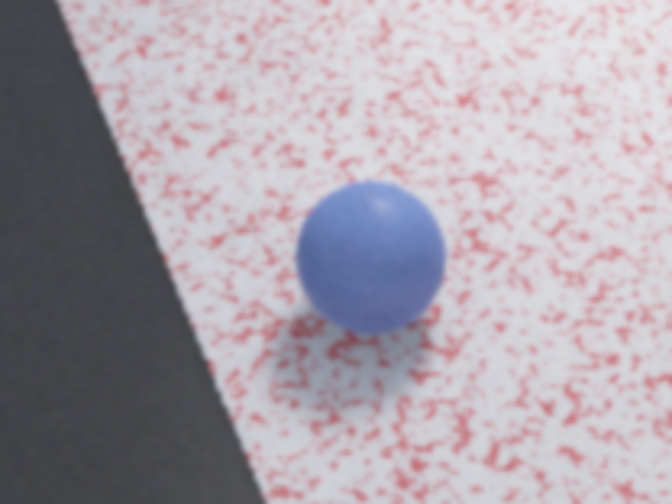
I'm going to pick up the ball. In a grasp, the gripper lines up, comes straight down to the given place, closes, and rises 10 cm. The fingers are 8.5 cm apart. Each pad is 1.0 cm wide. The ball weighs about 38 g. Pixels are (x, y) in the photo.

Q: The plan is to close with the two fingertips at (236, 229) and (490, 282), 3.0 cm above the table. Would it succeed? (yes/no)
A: yes
